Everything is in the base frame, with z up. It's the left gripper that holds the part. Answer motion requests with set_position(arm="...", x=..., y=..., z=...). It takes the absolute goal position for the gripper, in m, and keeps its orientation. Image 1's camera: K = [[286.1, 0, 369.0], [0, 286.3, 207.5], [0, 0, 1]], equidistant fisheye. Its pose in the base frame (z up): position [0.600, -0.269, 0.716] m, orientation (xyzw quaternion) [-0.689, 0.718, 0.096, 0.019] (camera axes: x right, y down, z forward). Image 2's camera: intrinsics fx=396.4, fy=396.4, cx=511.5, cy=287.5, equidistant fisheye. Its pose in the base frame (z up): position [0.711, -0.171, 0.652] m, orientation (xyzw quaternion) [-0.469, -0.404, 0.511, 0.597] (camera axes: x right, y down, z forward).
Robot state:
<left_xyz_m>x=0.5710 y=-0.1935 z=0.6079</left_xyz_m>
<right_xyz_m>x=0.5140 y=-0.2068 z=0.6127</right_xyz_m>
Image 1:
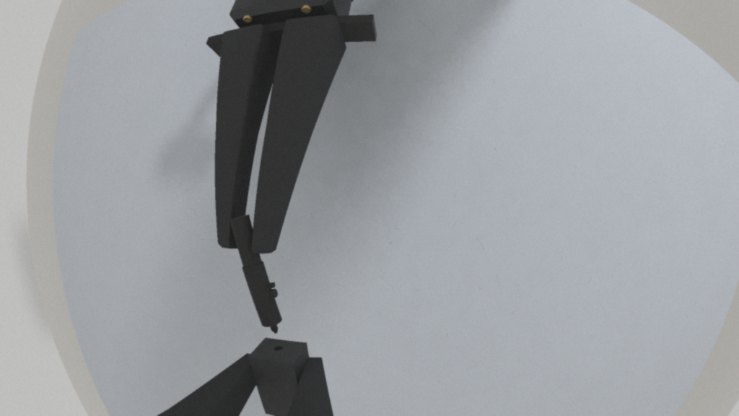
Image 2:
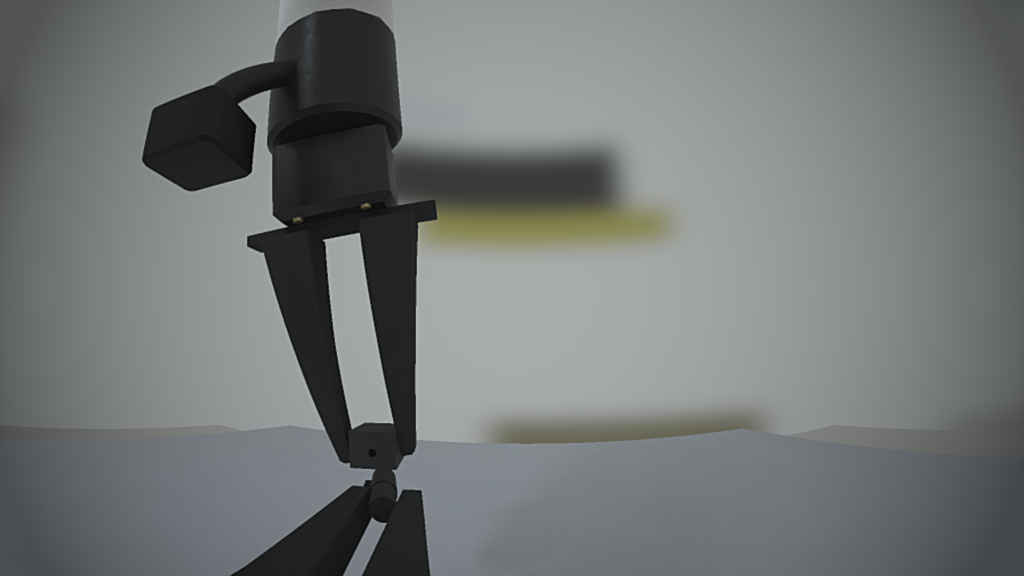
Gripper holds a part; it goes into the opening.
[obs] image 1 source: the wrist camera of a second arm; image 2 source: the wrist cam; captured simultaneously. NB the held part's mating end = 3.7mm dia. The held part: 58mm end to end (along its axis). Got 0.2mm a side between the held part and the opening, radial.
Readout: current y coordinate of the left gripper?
-0.1935

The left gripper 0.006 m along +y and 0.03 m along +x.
set_position(arm="left", x=0.6010, y=-0.1875, z=0.6079)

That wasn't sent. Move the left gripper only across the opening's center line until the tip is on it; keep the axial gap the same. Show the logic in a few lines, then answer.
Now at x=0.5710 y=-0.1935 z=0.6079
Move by x=0.0001 y=-0.0057 z=0.0099
x: 0.5710 + 0.0001 = 0.5711
y: -0.1935 - 0.0057 = -0.1992
z: 0.6079 + 0.0099 = 0.6178
Answer: set_position(arm="left", x=0.5711, y=-0.1992, z=0.6178)
